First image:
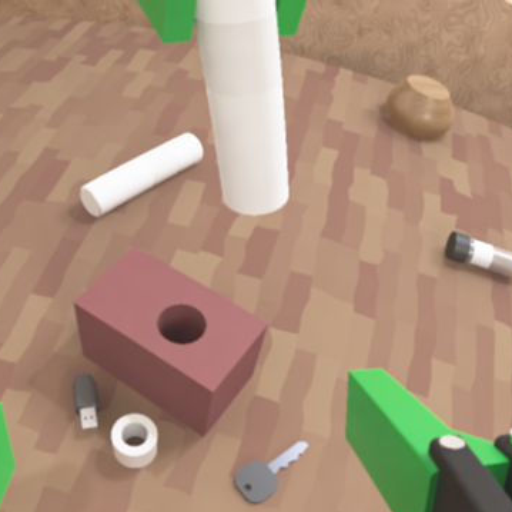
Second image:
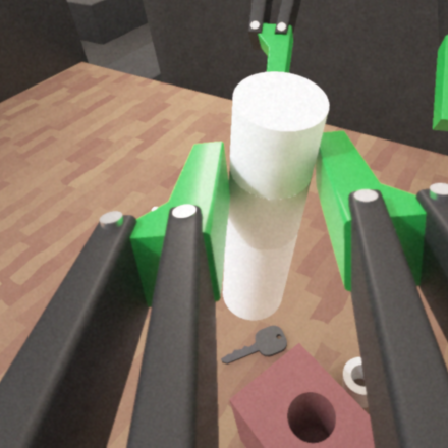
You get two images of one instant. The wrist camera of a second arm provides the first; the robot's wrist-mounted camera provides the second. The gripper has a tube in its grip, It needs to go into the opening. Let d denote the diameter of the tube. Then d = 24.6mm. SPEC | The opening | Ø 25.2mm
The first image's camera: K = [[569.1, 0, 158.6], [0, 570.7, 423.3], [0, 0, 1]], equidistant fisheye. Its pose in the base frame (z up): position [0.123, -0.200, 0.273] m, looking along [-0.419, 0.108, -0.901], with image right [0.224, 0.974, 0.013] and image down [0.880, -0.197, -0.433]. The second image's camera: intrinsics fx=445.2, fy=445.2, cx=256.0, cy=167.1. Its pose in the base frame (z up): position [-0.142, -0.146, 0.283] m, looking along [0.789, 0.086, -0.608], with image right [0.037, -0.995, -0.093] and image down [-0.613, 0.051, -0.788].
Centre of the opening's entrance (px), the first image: (181, 323)
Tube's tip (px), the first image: (255, 196)
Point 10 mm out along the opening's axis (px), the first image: (182, 311)
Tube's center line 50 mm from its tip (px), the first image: (243, 79)
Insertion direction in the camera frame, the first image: [-0.01, 0.43, 0.90]
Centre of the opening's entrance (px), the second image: (311, 416)
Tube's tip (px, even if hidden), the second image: (252, 293)
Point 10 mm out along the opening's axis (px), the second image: (311, 407)
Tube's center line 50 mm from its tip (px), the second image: (263, 219)
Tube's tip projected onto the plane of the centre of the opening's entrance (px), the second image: (269, 396)
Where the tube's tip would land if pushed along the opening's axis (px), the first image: (229, 332)

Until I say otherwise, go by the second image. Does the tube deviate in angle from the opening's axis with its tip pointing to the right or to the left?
Left

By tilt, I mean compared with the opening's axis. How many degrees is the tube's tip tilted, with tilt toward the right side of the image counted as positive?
-9°

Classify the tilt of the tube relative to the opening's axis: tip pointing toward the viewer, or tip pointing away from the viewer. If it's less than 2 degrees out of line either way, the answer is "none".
Away

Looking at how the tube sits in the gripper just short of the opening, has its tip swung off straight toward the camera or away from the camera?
Its tip has swung 8° away from the camera.

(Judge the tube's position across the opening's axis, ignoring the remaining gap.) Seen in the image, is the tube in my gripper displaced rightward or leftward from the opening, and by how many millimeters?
Leftward, 21 mm

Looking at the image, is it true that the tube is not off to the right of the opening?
Yes

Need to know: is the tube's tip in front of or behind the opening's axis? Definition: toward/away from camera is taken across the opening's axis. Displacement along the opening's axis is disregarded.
Behind
